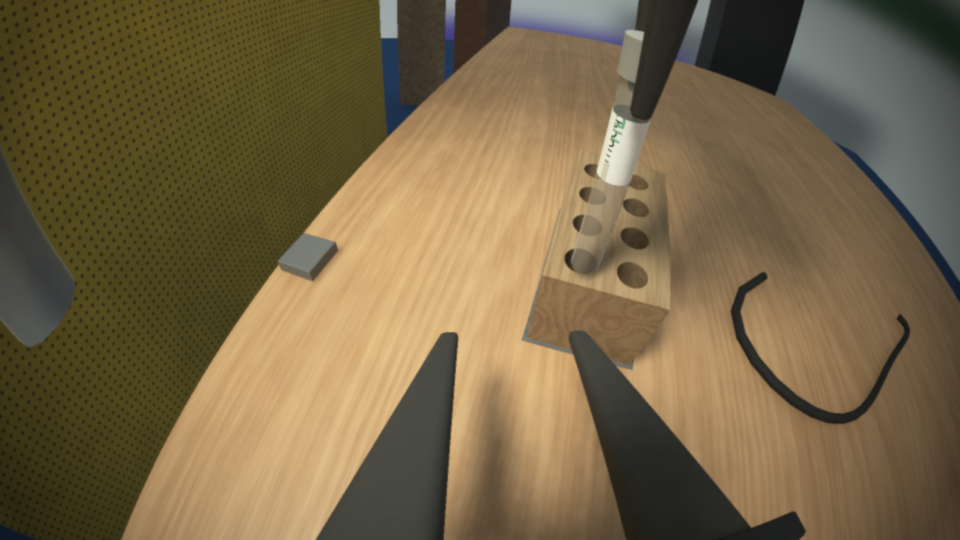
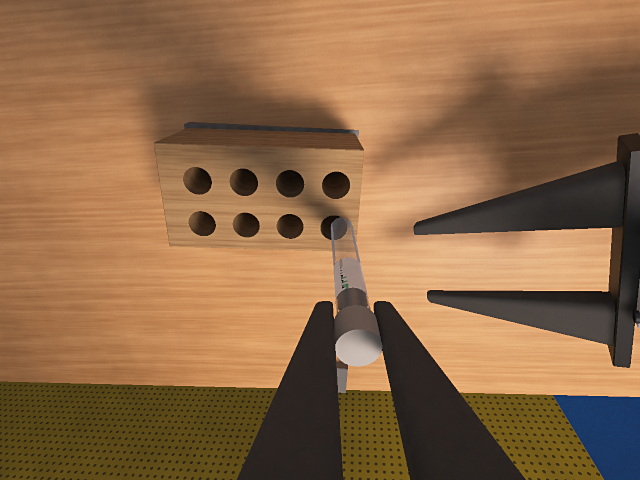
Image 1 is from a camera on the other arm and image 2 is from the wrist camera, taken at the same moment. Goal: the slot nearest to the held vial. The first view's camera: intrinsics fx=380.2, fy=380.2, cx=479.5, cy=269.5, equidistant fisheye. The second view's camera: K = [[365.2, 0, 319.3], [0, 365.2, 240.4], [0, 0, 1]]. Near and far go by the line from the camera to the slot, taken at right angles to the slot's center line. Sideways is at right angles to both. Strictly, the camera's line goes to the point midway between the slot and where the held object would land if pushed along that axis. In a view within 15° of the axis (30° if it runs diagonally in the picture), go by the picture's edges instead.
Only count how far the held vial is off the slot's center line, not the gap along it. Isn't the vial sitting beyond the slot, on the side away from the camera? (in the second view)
No
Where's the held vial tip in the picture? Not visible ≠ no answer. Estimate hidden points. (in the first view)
(584, 264)
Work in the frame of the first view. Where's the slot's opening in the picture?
(580, 260)
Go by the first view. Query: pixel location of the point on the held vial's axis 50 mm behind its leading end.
(620, 153)
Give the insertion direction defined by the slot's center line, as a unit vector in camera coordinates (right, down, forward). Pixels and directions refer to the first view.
[-0.02, 0.64, 0.77]
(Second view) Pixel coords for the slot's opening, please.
(333, 227)
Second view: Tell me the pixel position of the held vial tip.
(341, 227)
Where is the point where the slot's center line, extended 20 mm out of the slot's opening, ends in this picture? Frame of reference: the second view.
(335, 245)
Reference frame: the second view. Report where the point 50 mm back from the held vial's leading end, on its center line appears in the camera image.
(349, 280)
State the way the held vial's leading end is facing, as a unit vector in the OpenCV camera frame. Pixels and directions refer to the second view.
[0.00, -0.42, 0.91]
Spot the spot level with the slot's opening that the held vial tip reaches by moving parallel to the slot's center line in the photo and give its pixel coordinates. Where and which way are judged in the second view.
(341, 225)
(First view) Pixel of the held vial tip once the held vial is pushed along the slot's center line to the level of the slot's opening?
(583, 268)
